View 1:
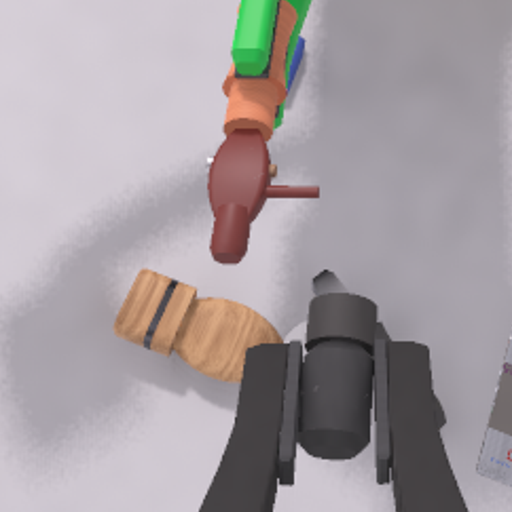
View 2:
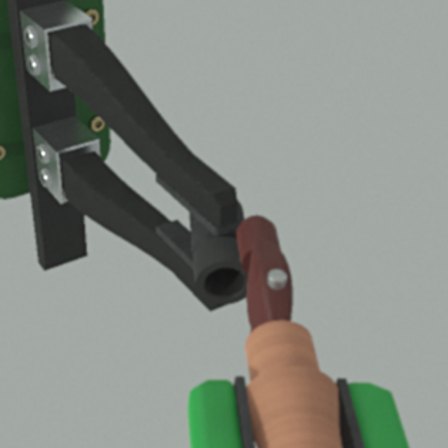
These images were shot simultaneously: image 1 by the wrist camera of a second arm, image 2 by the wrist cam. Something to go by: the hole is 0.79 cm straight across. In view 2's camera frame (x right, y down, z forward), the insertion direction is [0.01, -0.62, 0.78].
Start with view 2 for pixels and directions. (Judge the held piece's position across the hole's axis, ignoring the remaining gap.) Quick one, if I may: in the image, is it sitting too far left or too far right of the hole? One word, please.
right
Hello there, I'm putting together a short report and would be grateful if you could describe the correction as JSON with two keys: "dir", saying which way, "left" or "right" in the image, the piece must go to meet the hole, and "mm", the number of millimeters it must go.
{"dir": "left", "mm": 7.1}
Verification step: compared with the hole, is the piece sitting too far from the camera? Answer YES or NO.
NO
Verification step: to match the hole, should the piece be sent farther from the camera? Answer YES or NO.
YES
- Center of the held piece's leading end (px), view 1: (226, 258)
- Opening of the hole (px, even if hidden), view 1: (343, 306)
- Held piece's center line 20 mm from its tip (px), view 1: (242, 165)
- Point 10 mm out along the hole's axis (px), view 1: (348, 253)
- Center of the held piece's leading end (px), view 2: (255, 226)
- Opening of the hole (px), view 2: (225, 283)
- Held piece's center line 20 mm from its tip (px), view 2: (271, 307)
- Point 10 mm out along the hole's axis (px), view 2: (230, 319)
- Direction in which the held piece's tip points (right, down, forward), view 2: [0.01, -0.61, 0.79]
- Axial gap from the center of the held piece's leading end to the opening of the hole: 9.4 mm
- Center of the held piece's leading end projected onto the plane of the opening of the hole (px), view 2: (249, 193)
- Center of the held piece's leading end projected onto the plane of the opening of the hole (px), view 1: (218, 307)
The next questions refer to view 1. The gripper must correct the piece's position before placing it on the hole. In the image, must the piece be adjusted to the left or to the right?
To the right
